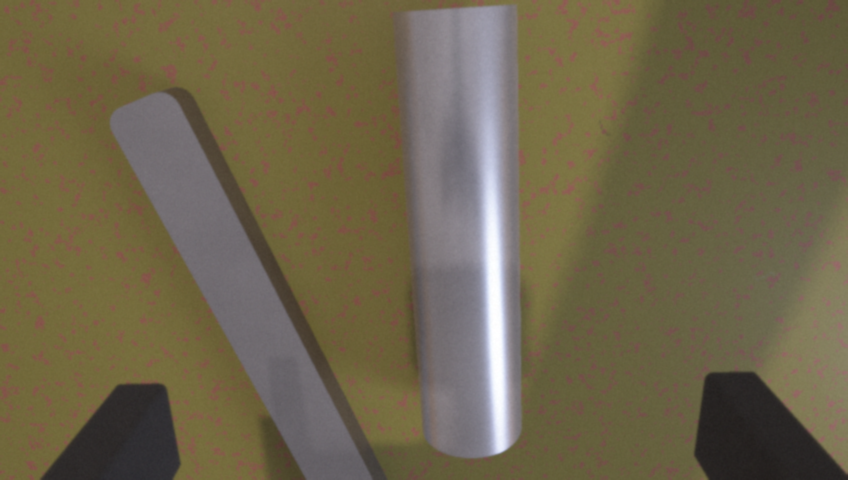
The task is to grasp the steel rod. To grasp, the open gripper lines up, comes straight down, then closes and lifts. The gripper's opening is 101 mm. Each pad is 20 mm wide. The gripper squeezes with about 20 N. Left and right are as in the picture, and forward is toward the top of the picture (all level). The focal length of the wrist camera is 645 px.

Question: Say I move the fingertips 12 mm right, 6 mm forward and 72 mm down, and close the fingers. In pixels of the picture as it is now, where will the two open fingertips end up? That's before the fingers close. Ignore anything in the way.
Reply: (301, 259) and (642, 251)

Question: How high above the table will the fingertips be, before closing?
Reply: 32 mm

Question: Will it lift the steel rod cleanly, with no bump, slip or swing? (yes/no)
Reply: no

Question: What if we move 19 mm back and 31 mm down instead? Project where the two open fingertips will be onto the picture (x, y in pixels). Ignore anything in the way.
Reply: (232, 409) and (635, 401)

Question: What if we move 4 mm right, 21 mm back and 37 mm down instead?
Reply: (254, 403) and (643, 395)

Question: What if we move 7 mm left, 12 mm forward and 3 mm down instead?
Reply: (141, 359) and (662, 348)

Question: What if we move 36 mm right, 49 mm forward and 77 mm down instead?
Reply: (382, 109) and (742, 100)
